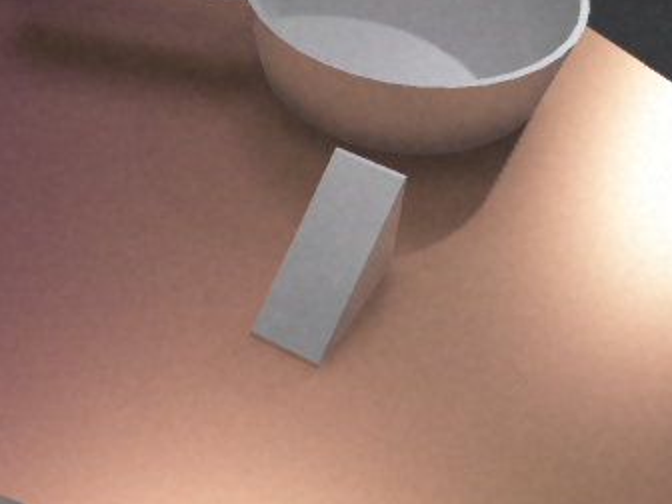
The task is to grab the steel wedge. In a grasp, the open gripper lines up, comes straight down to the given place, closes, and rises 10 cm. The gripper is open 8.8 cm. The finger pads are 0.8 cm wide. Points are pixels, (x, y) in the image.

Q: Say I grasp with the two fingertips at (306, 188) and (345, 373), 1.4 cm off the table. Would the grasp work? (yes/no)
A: no
